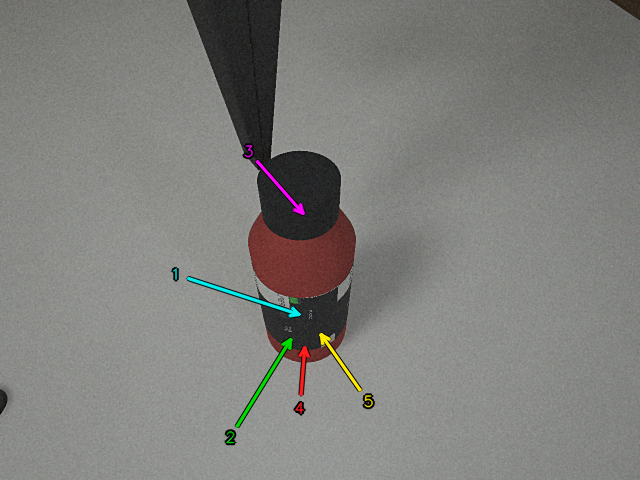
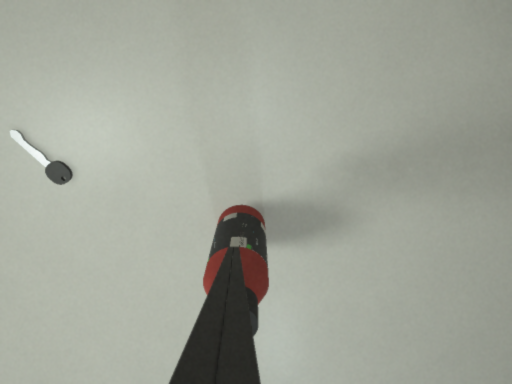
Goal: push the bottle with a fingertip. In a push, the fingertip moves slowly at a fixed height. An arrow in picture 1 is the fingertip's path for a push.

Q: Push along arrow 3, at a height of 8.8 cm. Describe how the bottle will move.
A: It starts to tip over.

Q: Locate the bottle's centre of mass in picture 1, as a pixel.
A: (303, 275)
